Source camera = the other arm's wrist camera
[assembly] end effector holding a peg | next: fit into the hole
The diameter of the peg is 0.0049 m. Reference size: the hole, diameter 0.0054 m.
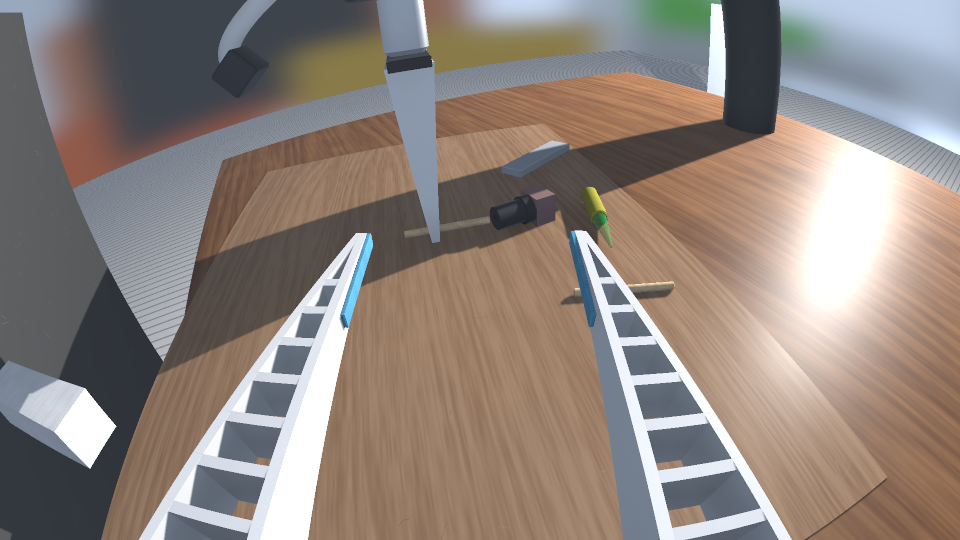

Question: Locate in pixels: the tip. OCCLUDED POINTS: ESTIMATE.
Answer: (489, 219)
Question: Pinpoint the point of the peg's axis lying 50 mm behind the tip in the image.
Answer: (420, 231)
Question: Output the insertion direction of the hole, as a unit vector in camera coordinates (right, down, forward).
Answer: [0.89, -0.32, 0.34]
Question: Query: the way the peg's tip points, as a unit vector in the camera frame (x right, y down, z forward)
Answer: [0.98, -0.18, 0.11]
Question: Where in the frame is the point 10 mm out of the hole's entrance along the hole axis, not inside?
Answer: (482, 222)
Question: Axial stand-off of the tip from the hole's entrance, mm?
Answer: 4 mm
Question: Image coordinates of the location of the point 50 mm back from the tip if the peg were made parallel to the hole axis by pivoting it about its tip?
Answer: (424, 241)
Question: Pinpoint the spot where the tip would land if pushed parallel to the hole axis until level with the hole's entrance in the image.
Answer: (495, 217)
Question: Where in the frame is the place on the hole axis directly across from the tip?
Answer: (489, 220)
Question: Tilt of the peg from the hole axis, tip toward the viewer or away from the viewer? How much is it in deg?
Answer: toward, 14°
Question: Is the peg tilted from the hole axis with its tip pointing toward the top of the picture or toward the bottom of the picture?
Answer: down
